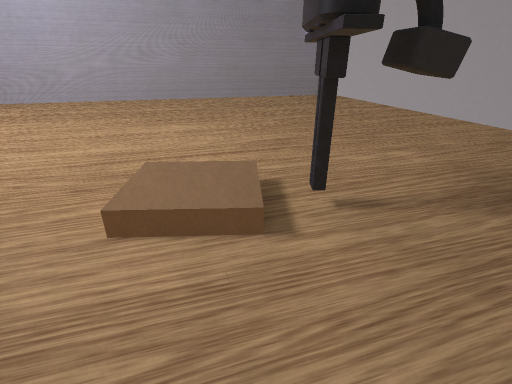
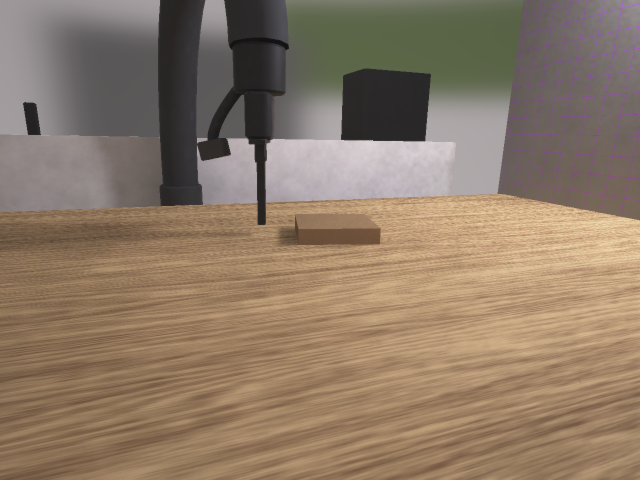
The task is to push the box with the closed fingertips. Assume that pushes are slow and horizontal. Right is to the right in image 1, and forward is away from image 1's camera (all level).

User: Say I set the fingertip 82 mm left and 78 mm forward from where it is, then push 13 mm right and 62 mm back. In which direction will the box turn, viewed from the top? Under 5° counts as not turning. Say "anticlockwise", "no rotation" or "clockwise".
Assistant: clockwise
